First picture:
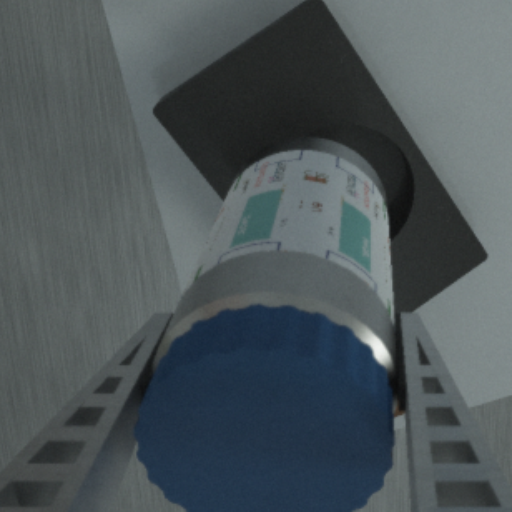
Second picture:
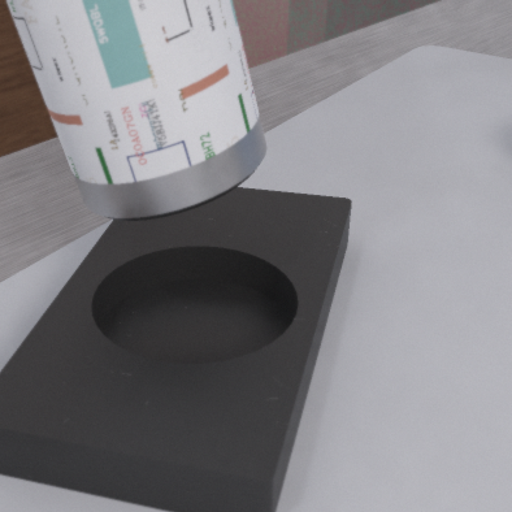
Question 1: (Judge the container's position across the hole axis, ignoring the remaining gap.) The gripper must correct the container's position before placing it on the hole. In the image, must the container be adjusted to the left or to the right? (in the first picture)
To the right
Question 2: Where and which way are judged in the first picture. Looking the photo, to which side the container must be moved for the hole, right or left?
Right
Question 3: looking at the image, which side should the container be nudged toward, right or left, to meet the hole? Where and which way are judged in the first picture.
right
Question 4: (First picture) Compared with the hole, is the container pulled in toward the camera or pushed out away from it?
Pulled in
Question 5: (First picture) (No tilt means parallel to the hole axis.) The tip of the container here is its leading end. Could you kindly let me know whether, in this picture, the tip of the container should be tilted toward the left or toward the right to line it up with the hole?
The tip should be tilted toward the left.
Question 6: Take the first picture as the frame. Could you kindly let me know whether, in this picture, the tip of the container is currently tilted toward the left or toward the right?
The tip is tilted toward the right.
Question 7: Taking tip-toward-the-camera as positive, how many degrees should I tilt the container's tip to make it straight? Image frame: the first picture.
-5 degrees
